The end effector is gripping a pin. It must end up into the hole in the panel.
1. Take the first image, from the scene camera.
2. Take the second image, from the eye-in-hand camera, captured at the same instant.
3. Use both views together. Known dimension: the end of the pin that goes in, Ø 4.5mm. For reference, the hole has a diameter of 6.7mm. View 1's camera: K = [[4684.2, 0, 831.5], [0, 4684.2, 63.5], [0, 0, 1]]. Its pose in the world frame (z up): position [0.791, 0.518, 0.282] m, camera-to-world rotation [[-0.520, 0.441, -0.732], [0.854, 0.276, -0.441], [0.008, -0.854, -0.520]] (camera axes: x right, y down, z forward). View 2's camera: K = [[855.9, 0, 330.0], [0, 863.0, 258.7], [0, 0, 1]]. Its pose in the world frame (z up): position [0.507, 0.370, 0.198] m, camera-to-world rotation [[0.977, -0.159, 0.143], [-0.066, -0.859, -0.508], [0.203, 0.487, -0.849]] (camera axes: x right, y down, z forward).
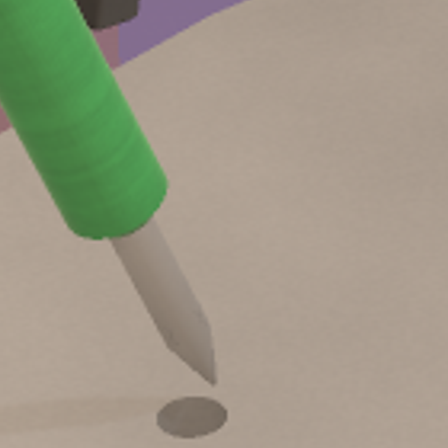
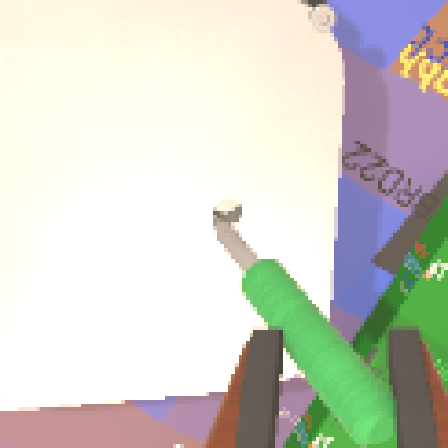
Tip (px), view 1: (214, 382)
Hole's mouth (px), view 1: (191, 417)
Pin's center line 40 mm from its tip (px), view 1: (53, 83)
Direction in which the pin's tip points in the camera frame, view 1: [0.27, 0.71, 0.65]
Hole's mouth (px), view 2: (228, 211)
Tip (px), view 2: (213, 217)
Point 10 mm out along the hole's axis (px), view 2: (232, 232)
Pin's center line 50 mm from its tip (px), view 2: (321, 353)
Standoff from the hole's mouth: 1.8 mm
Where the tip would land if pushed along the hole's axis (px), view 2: (212, 214)
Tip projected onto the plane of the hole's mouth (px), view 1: (215, 398)
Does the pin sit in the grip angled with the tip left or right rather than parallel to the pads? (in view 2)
Left
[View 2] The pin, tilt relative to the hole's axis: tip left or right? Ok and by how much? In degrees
Left, 17.1 degrees
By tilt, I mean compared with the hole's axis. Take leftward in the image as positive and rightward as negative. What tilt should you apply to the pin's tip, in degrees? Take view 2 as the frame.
-17.1°
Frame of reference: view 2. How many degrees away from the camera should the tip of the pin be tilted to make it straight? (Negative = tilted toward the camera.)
9.6°
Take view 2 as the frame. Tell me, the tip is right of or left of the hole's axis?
Left
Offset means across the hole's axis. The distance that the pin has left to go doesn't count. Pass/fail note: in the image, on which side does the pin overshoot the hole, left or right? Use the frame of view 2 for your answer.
Left
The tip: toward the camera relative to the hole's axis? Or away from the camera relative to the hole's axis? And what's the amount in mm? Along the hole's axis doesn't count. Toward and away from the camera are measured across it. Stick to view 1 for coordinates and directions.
Away, 2.7 mm
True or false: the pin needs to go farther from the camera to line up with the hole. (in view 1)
False
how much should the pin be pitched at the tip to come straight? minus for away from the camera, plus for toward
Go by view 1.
+8.4°
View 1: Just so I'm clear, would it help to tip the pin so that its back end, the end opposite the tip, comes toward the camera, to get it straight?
No
